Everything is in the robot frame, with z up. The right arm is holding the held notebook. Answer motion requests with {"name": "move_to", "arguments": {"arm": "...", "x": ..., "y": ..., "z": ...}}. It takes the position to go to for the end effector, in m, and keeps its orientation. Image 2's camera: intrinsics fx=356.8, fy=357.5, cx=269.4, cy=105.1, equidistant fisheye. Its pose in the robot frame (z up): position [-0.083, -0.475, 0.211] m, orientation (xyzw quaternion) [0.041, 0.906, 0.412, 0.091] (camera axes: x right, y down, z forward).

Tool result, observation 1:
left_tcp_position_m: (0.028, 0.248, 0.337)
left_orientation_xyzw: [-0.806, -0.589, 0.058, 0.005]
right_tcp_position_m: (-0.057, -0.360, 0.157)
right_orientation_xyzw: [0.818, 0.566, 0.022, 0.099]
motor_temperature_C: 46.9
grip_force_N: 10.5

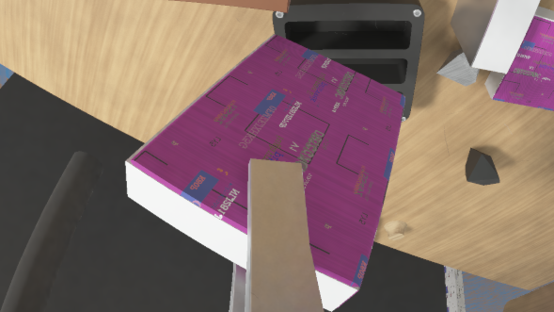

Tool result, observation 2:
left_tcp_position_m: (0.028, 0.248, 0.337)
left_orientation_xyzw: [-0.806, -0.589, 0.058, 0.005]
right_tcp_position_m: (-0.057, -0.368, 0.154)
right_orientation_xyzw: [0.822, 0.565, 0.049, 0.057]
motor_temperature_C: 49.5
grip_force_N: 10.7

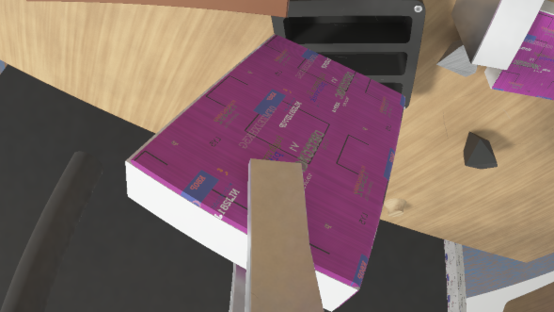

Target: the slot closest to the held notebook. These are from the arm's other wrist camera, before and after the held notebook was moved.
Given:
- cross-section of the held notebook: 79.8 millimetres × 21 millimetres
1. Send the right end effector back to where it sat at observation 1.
{"name": "move_to", "arguments": {"arm": "right", "x": -0.057, "y": -0.360, "z": 0.157}}

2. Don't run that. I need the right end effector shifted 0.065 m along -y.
{"name": "move_to", "arguments": {"arm": "right", "x": -0.057, "y": -0.433, "z": 0.154}}

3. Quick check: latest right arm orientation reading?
[0.822, 0.565, 0.049, 0.057]
